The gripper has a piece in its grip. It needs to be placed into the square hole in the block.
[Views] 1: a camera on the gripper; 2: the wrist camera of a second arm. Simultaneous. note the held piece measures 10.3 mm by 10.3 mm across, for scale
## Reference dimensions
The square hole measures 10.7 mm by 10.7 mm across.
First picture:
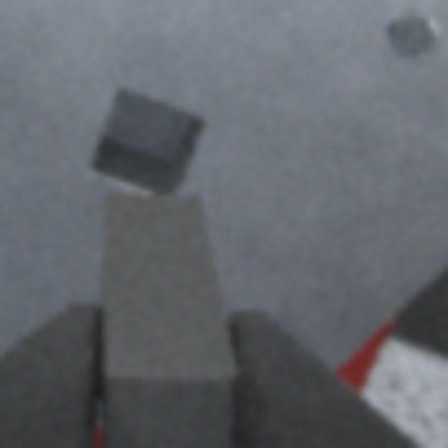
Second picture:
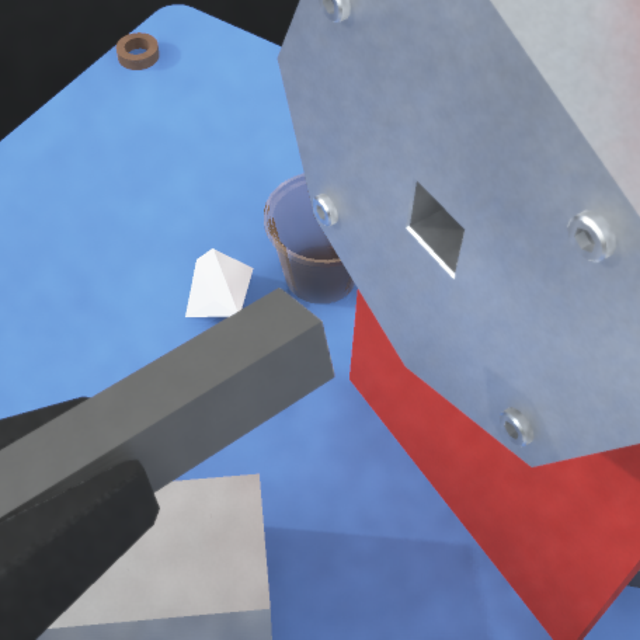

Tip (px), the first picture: (151, 239)
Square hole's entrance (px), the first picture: (146, 146)
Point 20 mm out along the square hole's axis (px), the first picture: (142, 188)
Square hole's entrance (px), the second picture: (433, 228)
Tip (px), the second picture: (308, 331)
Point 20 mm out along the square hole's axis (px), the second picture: (319, 289)
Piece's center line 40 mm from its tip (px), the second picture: (49, 489)
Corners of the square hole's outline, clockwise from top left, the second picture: (414, 180), (462, 229), (452, 275), (407, 227)
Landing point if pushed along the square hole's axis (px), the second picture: (442, 257)
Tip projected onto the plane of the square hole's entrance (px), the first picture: (155, 183)

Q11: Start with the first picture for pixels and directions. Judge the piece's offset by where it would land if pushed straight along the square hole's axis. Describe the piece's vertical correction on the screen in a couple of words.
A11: Move it up

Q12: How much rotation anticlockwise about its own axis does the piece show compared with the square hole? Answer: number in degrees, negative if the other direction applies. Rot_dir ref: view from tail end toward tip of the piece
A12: 19.5

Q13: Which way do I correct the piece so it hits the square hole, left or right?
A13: left

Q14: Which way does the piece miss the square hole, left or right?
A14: right

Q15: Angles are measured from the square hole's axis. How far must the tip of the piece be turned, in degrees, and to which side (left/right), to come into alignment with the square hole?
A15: 2.7 degrees, right

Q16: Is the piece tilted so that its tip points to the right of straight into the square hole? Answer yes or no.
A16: no

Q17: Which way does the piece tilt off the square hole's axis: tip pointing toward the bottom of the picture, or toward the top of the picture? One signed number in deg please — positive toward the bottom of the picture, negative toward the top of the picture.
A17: -0.9
